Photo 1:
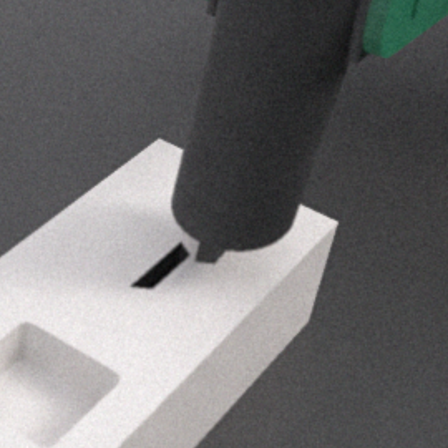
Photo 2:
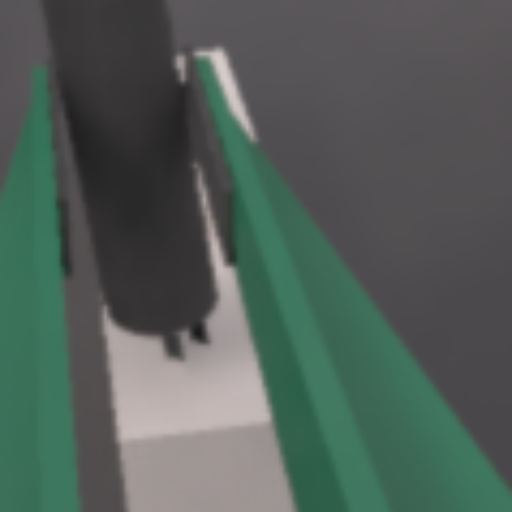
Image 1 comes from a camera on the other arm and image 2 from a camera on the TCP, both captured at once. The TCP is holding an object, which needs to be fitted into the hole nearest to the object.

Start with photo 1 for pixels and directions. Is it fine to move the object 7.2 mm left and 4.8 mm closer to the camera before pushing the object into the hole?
No. Swing the object's top 3° left and 3° farther from the camera, pivoting on its lower end. Roll it 4° clockwise, as seen from its top. Then make that move, and guide it straight in.
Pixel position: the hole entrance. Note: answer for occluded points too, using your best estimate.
[163, 267]
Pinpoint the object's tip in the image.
[222, 243]
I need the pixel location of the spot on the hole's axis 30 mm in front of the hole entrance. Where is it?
[197, 77]
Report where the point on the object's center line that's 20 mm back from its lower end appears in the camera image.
[257, 126]
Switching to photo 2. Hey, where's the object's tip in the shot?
[169, 340]
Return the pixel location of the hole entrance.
[196, 322]
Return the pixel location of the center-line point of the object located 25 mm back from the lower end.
[140, 187]
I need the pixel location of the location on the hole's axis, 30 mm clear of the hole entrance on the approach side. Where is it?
[177, 142]
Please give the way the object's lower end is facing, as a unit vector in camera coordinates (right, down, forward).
[0.19, 0.90, 0.39]
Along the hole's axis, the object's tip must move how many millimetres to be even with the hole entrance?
2.3 mm
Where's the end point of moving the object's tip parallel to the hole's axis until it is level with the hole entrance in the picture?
[171, 354]
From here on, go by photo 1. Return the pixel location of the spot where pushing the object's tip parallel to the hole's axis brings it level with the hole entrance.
[219, 256]
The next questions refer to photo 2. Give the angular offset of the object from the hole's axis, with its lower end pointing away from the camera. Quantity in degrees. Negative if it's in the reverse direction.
-1
